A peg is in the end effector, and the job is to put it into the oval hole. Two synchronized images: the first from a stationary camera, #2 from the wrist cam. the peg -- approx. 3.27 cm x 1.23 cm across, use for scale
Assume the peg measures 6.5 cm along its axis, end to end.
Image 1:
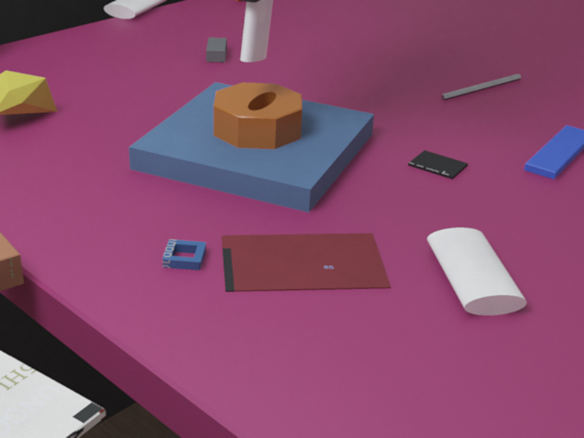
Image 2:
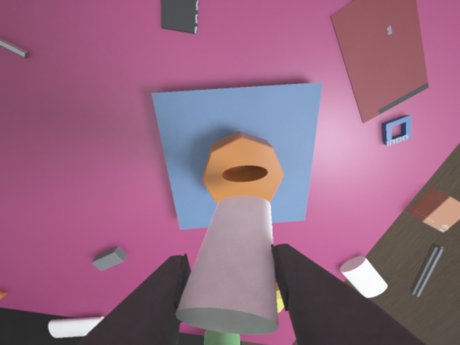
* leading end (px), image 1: (253, 58)
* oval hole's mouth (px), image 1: (262, 100)
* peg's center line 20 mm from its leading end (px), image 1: (257, 26)
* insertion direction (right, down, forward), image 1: [-0.04, 0.86, 0.50]
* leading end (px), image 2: (243, 204)
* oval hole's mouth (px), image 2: (244, 173)
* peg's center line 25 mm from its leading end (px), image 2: (238, 232)
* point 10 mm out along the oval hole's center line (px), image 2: (246, 180)
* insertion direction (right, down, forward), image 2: [-0.04, -0.41, 0.91]
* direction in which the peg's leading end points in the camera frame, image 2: [0.15, -0.40, 0.90]
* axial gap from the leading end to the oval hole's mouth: 26 mm
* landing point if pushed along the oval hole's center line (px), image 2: (239, 184)
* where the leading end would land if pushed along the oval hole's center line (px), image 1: (252, 96)
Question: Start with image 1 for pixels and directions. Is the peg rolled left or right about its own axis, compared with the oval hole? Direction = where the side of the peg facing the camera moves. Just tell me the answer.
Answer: right
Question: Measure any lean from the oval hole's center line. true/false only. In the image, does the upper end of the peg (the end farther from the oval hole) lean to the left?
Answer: false
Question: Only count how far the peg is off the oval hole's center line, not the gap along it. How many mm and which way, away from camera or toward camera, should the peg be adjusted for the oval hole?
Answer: 7 mm toward the camera.
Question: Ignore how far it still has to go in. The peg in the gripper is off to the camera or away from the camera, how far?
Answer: Away from the camera, 7 mm.
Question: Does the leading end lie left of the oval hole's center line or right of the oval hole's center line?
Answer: left
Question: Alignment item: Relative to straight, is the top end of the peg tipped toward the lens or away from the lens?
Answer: The top end is tipped 10.1° away from the lens.
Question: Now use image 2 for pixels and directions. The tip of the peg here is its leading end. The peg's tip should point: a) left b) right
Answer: a
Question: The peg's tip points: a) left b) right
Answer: b
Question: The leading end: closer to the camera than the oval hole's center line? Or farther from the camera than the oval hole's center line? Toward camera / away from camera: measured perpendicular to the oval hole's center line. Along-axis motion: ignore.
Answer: farther
